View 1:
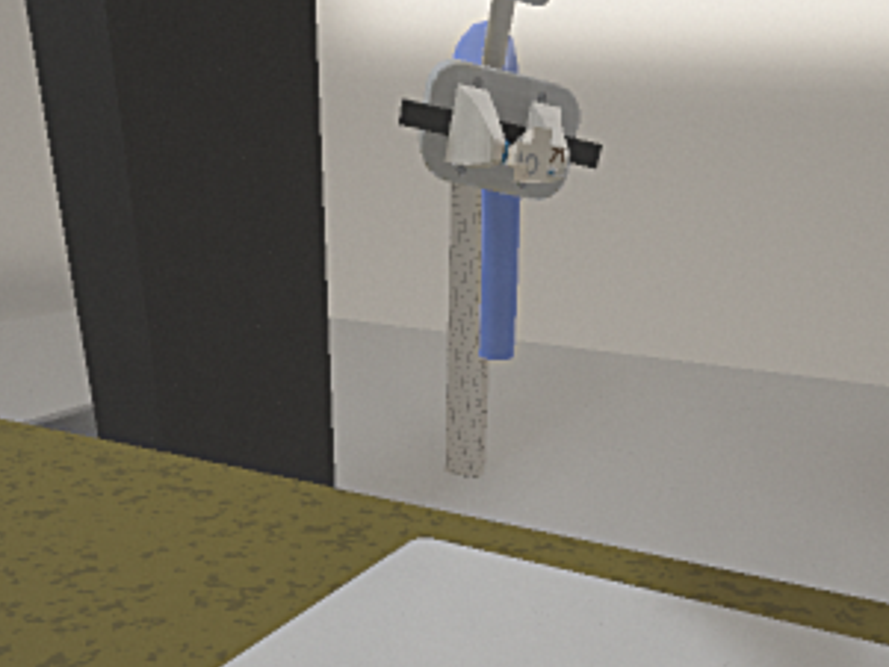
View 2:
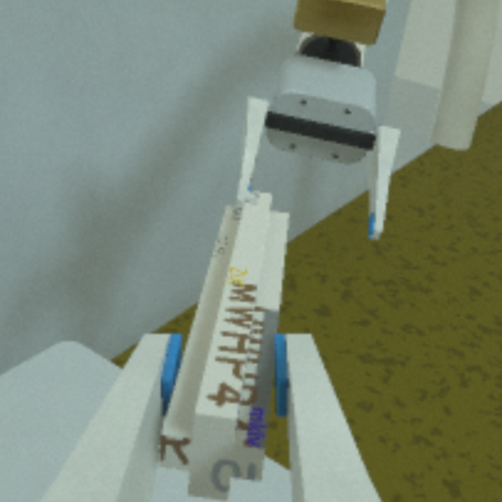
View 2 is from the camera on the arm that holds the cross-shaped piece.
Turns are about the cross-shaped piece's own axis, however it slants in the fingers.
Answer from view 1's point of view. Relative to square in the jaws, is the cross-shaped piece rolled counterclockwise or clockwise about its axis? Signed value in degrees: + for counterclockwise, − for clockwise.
5
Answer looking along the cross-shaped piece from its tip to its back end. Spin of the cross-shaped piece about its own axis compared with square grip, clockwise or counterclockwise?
counterclockwise
